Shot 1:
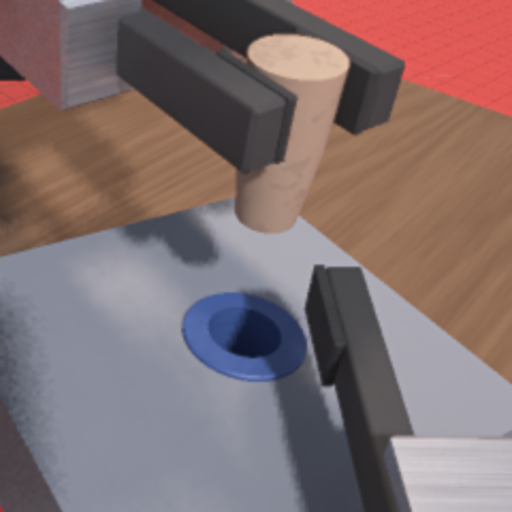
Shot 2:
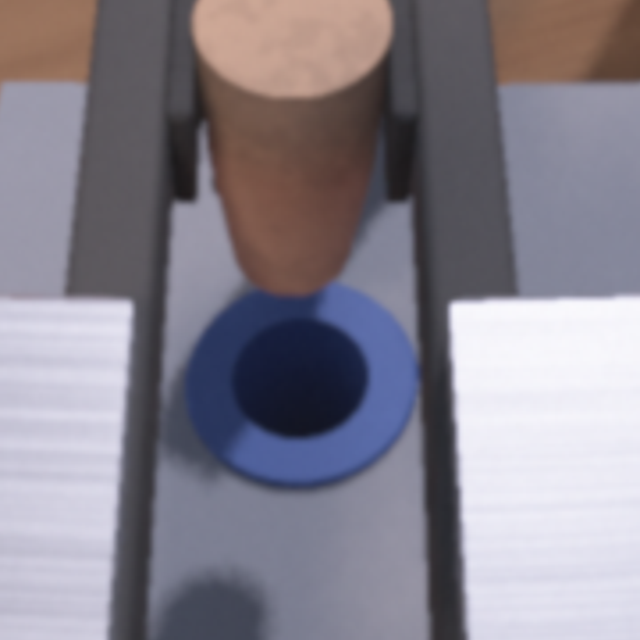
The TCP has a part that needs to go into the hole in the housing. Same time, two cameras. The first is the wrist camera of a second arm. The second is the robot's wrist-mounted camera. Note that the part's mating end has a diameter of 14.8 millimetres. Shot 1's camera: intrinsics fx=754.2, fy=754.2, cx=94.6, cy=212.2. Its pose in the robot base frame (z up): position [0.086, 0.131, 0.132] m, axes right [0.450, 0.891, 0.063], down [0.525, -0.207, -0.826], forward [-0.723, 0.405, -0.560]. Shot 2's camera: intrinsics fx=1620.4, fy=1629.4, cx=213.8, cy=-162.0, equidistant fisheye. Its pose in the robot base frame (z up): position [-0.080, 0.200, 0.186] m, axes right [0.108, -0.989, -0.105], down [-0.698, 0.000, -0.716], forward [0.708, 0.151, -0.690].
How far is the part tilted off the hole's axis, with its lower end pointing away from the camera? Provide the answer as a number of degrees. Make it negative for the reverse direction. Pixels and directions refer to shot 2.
-2

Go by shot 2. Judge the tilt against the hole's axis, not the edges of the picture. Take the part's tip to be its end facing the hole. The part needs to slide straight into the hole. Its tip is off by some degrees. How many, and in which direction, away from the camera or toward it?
2 degrees, toward the camera.

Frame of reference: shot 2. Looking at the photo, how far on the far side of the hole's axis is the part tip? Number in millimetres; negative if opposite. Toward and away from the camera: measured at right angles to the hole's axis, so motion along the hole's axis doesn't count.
-1

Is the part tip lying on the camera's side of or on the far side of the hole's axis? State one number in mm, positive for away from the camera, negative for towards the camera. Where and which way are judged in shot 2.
-1

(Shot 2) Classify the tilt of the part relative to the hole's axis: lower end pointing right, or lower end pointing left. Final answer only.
left

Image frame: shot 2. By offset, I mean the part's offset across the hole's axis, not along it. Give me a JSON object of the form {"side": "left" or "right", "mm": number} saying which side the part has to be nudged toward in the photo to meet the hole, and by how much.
{"side": "left", "mm": 1}

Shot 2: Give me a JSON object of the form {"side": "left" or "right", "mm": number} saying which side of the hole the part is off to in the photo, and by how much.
{"side": "right", "mm": 1}
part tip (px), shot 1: (265, 214)
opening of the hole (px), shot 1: (244, 331)
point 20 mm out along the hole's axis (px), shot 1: (263, 253)
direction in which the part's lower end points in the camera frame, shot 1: [-0.02, 0.79, 0.62]
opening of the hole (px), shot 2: (300, 377)
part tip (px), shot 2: (291, 245)
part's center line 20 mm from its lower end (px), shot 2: (292, 113)
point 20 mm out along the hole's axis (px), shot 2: (287, 286)
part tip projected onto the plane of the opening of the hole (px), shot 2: (309, 383)
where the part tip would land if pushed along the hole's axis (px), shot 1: (238, 330)

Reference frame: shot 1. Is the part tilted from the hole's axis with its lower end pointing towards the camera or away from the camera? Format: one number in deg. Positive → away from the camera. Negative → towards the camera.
+5

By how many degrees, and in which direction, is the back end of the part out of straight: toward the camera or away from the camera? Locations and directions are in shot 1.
5°, toward the camera
